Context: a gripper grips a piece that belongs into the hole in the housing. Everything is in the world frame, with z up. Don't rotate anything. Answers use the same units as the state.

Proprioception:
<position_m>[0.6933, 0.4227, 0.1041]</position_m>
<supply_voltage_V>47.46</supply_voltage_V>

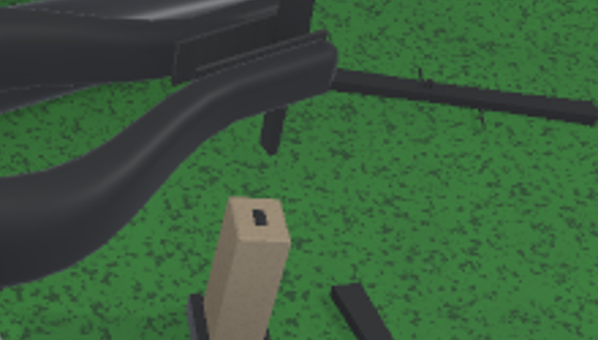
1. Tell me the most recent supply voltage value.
47.46 V
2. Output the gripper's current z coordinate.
0.1041 m
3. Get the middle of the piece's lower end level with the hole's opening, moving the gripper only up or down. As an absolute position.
[0.6933, 0.4227, 0.0884]
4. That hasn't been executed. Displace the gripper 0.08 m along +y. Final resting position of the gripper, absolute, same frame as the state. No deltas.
[0.6933, 0.5027, 0.1041]
